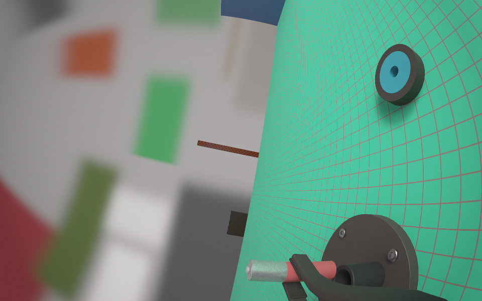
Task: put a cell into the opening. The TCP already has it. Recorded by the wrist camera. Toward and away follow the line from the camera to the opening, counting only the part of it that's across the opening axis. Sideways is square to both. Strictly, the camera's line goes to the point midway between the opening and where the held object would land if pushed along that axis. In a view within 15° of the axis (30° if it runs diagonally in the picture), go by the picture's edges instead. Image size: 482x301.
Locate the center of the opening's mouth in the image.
(341, 282)
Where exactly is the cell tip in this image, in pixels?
(331, 270)
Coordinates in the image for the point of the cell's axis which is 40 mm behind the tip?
(257, 270)
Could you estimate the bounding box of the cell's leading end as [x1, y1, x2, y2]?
[326, 261, 336, 278]
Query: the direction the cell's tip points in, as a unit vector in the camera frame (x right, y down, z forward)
[0.98, 0.18, 0.05]
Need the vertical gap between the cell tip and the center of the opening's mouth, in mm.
1.0 mm
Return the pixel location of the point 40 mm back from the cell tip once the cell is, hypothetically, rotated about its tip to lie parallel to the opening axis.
(258, 269)
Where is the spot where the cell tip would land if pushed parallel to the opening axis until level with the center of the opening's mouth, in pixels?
(332, 269)
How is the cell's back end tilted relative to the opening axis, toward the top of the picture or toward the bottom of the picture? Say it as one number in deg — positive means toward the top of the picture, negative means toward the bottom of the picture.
-1
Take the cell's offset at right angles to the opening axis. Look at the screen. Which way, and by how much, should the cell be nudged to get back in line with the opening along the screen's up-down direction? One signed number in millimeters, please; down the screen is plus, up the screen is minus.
+7.1 mm
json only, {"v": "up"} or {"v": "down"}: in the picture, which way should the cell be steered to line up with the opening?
{"v": "down"}
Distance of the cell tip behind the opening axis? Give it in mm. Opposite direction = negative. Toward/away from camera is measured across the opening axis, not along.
8.1
